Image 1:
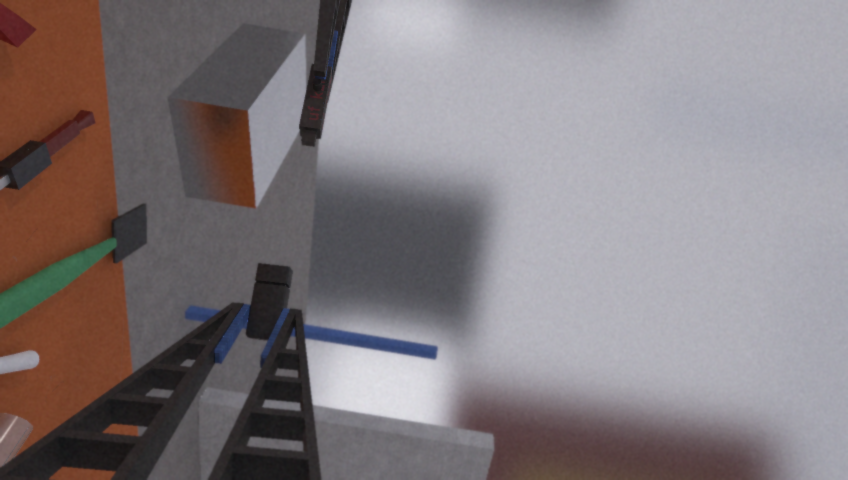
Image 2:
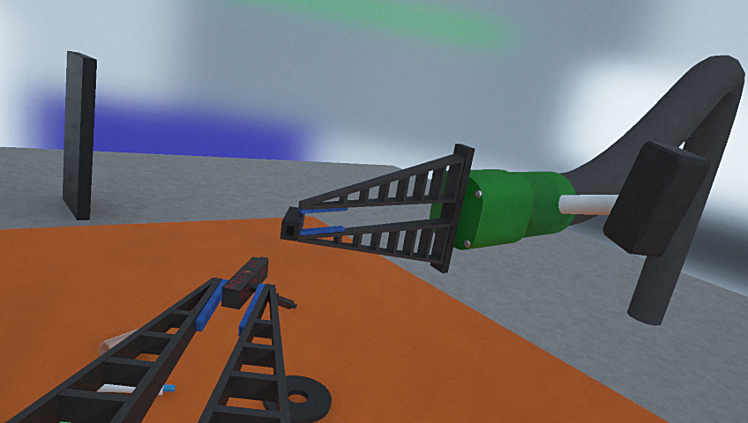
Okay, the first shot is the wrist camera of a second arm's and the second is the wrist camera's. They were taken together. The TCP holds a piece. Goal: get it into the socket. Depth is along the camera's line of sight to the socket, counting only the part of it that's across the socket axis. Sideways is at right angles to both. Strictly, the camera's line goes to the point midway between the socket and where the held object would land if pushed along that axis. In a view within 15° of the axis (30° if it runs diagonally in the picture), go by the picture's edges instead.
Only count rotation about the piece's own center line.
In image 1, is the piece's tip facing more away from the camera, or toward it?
Toward
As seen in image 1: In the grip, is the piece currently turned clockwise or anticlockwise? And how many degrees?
0°
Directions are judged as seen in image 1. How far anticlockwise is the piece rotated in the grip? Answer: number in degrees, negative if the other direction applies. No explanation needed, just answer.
0
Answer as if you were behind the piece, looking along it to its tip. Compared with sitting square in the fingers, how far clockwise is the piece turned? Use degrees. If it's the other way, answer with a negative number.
0
